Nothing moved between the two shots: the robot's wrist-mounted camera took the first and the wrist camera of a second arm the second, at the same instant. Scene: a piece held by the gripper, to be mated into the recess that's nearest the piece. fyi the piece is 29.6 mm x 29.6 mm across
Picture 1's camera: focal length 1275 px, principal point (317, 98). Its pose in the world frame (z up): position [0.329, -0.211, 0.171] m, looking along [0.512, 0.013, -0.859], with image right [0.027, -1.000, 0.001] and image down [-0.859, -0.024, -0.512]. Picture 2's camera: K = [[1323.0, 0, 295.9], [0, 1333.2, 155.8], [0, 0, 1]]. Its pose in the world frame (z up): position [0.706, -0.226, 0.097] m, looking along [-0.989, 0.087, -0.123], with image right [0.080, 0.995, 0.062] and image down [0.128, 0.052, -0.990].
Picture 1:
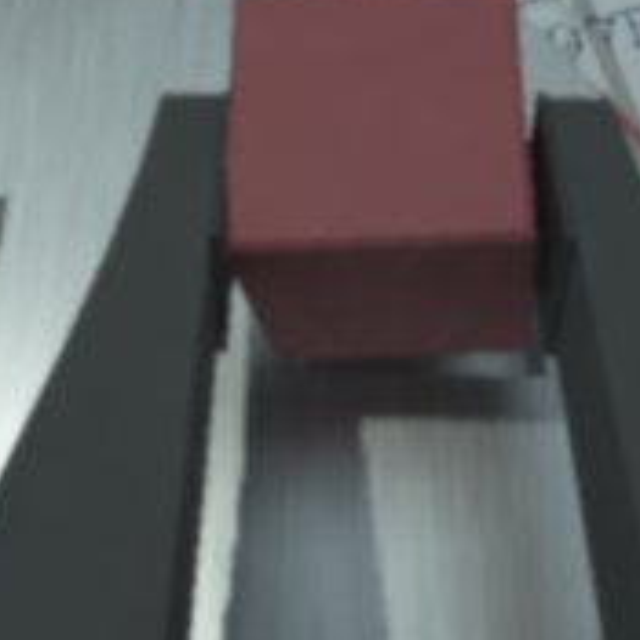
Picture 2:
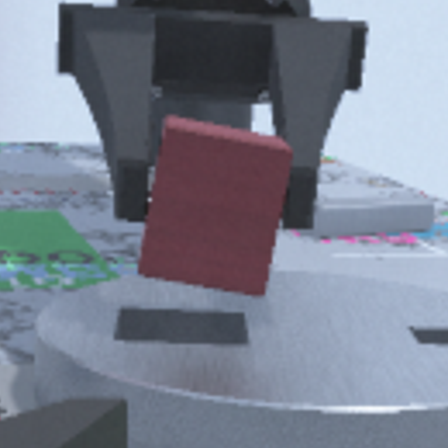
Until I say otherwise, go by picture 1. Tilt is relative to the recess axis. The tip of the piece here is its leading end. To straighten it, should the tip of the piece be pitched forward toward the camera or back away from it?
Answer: The tip should be pitched forward toward the camera.
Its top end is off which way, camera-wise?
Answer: Toward the camera.
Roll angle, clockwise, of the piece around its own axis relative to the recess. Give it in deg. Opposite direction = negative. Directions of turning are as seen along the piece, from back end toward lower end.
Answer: -1
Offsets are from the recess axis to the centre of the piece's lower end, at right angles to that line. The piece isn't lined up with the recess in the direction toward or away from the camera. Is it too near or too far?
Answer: Too near
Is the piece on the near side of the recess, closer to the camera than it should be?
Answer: Yes
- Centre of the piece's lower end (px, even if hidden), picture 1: (401, 240)
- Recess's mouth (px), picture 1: (421, 259)
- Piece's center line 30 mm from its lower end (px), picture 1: (377, 127)
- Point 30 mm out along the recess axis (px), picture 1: (441, 150)
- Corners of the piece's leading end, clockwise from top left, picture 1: (290, 144), (509, 132), (524, 347), (285, 355)
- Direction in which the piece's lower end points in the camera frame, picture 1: [0.14, 0.48, 0.87]
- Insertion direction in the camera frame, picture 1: [0.00, 0.51, 0.86]
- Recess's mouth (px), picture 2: (182, 325)
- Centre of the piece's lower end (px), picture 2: (199, 275)
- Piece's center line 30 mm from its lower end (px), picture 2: (223, 151)
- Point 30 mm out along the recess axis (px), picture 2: (188, 200)
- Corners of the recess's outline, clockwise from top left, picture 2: (119, 307), (244, 312), (250, 346), (112, 340)
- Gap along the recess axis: 12 mm
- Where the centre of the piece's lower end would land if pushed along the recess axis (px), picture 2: (196, 323)
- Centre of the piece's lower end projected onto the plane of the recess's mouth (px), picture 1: (395, 277)
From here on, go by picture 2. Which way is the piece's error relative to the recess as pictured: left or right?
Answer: Right
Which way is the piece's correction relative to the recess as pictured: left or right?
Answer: Left
